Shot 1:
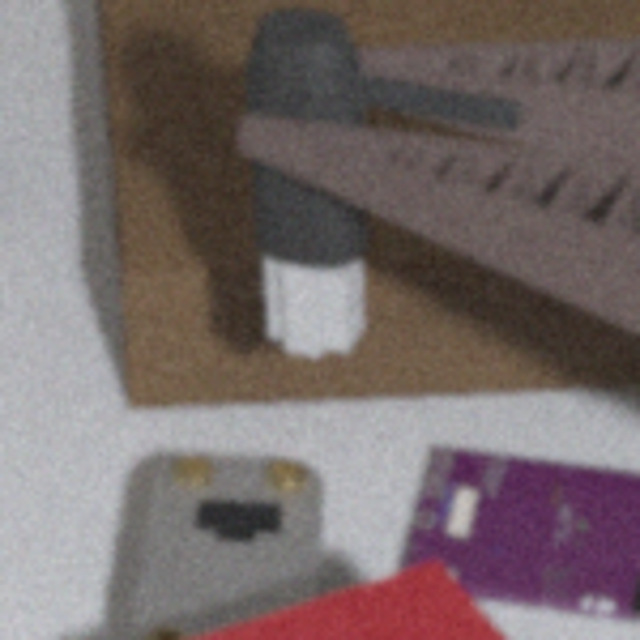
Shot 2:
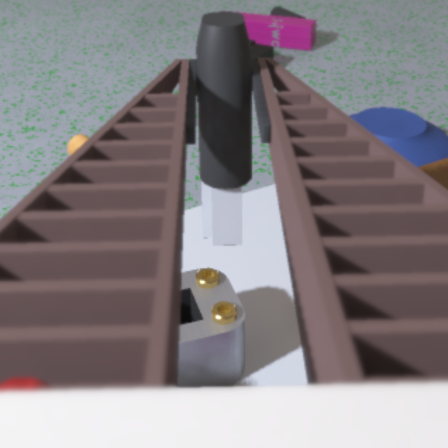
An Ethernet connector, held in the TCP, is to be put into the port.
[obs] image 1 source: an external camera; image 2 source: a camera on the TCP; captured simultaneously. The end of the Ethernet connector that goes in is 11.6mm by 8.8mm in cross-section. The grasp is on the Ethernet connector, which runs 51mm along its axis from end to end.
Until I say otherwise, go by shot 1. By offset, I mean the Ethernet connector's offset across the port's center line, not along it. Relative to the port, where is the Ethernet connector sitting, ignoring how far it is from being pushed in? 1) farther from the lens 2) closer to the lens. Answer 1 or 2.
1

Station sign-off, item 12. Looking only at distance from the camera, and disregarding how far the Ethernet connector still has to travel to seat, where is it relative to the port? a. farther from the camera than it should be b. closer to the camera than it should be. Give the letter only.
a

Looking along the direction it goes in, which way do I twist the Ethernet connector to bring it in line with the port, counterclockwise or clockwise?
Twist it 17° counterclockwise.

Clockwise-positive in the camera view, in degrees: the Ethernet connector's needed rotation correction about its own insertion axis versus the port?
-17°

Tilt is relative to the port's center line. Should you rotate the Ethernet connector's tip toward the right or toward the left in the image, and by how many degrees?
Toward the left, 3°

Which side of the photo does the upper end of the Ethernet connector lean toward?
The left.
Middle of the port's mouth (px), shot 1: (238, 516)
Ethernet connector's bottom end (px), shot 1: (317, 333)
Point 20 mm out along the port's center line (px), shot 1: (237, 406)
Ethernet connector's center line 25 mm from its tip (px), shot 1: (309, 187)
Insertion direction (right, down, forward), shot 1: [0.10, 0.83, 0.55]
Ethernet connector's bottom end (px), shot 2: (226, 231)
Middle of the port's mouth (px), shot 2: (183, 306)
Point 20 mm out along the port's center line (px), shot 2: (181, 239)
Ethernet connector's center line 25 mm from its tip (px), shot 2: (225, 132)
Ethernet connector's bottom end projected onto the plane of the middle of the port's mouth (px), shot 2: (227, 328)
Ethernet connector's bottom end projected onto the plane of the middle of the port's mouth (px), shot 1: (316, 484)
